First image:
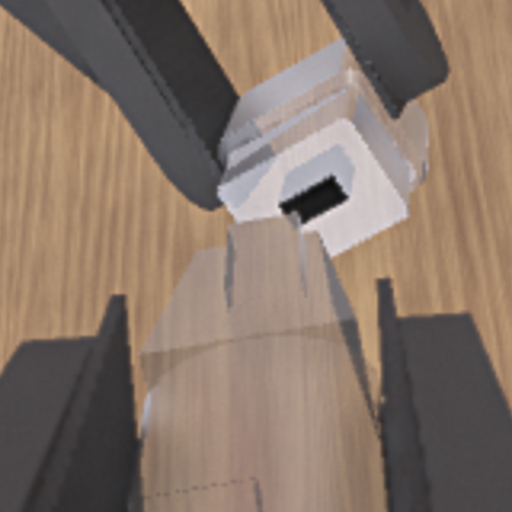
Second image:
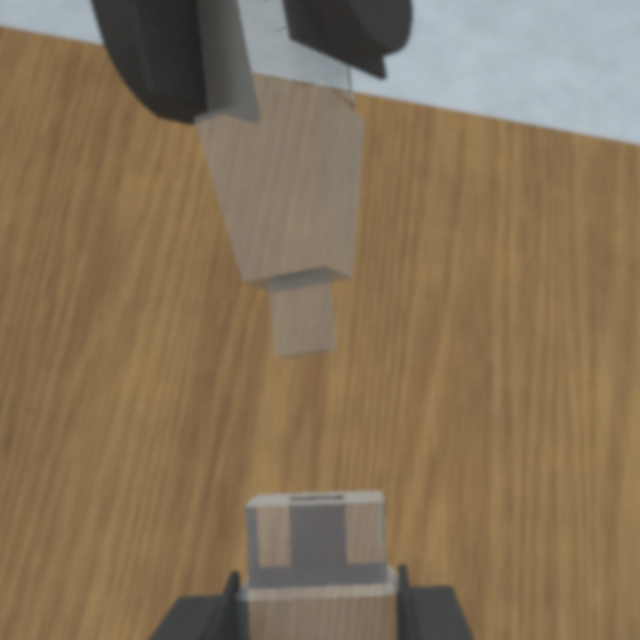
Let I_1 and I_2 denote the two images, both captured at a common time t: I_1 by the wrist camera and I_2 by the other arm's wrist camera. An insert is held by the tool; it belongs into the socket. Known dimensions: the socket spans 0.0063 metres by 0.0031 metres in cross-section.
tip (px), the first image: [266, 231]
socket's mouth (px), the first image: [313, 202]
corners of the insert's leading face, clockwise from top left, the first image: [228, 223], [299, 211], [304, 240], [235, 251]
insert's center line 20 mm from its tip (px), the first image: [263, 359]
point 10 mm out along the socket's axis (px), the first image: [302, 247]
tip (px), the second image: [306, 354]
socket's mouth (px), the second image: [317, 498]
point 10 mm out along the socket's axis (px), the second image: [314, 411]
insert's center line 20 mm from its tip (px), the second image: [286, 169]
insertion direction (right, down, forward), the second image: [0.03, 1.00, 0.09]
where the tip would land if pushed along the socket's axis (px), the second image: [312, 503]
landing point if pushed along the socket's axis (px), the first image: [288, 159]
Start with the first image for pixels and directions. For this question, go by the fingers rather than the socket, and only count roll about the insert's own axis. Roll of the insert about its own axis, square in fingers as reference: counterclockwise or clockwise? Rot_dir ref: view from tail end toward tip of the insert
counterclockwise
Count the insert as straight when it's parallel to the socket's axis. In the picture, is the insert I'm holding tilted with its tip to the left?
Yes
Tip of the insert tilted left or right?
Left
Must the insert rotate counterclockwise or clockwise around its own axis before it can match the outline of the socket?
counterclockwise
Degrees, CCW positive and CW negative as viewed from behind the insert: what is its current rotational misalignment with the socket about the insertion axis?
-22.9°
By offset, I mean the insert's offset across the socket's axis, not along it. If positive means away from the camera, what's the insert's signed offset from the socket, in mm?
-3.7 mm
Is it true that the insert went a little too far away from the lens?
No
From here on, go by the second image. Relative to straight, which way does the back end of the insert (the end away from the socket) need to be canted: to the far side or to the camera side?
Camera side
